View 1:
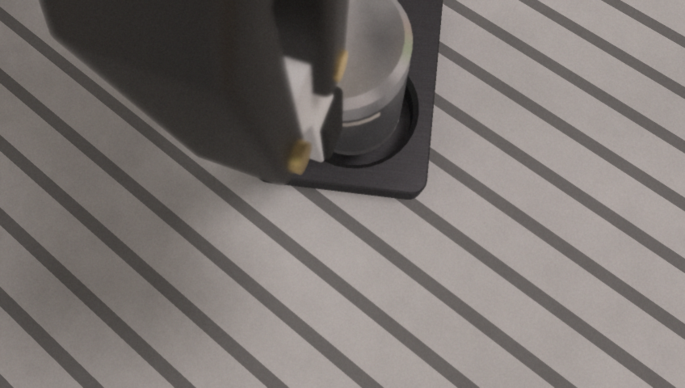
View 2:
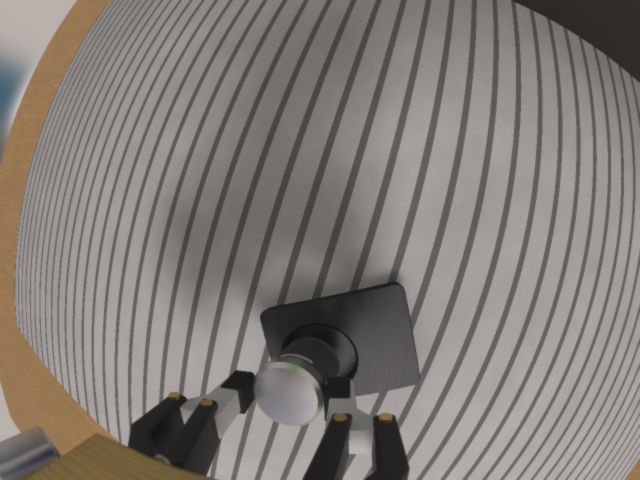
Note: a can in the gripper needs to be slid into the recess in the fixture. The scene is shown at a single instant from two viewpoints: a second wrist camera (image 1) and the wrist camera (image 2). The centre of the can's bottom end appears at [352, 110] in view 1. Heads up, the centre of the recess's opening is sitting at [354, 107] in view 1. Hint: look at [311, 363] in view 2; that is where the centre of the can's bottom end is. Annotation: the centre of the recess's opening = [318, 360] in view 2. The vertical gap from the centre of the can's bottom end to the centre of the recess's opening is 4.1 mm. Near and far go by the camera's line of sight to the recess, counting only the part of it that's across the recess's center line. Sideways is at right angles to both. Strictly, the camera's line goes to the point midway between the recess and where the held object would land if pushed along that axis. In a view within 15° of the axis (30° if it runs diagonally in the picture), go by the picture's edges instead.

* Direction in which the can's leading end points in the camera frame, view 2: [0.23, 0.06, 0.97]
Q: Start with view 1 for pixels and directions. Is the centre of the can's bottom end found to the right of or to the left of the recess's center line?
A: Left
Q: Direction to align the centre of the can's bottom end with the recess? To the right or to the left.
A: Right
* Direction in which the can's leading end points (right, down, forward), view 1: [0.09, 0.14, 0.99]
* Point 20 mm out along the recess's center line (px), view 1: [354, 78]
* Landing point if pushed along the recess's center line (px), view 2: [313, 360]
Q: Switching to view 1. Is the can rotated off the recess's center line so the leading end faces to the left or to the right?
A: Right
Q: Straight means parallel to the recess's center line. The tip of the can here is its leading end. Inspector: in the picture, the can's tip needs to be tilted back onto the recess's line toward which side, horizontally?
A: Left
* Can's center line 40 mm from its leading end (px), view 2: [288, 393]
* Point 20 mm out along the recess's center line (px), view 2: [312, 374]
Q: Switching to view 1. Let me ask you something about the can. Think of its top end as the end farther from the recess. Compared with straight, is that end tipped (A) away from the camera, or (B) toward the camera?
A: B
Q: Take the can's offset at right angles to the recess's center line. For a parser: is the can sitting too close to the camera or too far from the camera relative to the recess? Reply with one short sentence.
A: It is too close to the camera.
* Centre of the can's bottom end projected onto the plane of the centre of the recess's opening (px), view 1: [352, 115]
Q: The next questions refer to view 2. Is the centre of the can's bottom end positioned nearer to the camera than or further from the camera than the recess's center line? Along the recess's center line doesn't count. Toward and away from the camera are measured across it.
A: Further
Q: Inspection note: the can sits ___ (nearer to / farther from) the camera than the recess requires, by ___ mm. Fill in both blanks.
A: Farther from, 1.7 mm
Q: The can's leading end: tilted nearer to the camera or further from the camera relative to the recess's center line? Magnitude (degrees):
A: 0°
